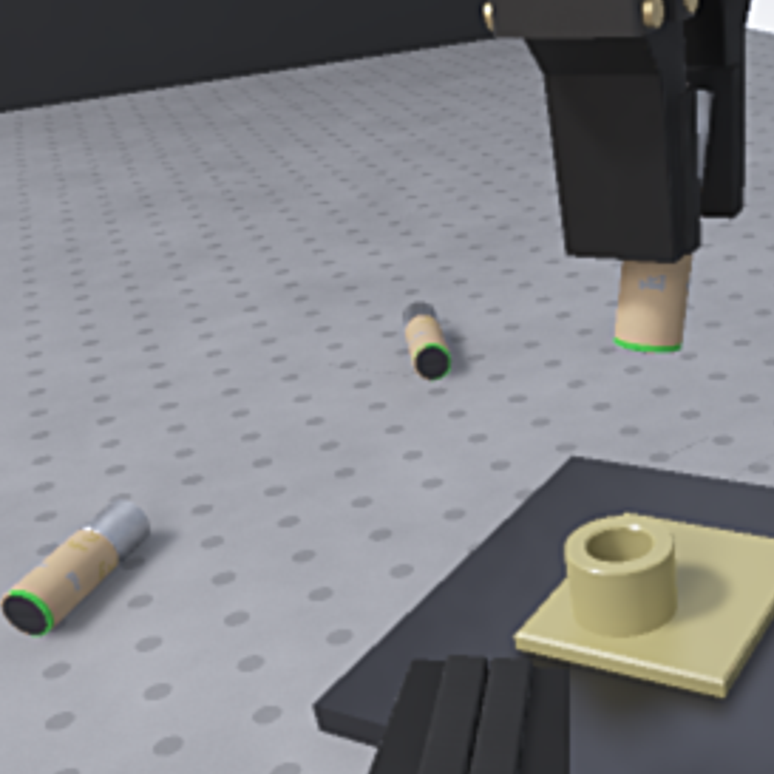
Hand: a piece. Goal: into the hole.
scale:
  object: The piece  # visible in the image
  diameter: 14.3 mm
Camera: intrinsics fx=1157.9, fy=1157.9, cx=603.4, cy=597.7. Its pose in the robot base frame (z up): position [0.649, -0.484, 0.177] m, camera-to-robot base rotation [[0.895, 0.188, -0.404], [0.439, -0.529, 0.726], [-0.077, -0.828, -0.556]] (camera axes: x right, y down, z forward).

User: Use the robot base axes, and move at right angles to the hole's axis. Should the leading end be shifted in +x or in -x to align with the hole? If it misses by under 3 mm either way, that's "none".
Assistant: -x
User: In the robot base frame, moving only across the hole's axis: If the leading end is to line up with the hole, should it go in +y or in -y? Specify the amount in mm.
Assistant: 6 mm -y
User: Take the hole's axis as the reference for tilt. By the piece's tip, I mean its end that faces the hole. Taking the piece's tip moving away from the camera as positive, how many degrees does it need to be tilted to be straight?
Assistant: 9.8°
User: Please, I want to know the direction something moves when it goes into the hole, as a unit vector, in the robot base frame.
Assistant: [0.00, 0.00, -1.00]
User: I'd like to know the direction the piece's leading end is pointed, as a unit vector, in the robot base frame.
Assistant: [-0.08, -0.23, -0.97]
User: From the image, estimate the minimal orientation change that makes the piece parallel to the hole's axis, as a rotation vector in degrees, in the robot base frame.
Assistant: [13, -4, 0]
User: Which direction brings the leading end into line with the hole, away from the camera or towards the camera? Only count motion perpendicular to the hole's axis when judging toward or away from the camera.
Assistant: Towards
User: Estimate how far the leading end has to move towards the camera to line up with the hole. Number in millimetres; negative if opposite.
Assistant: 2
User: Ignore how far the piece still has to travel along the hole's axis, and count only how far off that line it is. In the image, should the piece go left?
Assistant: Yes
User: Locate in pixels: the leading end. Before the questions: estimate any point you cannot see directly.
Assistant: (647, 346)
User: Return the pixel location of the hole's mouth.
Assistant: (619, 543)
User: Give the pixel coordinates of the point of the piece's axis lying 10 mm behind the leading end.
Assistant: (653, 298)
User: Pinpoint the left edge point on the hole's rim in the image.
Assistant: (585, 545)
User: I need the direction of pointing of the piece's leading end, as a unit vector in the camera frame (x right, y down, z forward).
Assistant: [-0.09, 0.91, 0.41]
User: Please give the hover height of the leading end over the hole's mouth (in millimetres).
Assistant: 46
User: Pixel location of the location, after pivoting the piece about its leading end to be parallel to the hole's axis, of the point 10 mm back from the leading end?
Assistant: (645, 300)
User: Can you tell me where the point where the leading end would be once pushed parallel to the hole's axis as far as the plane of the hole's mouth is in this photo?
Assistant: (658, 534)
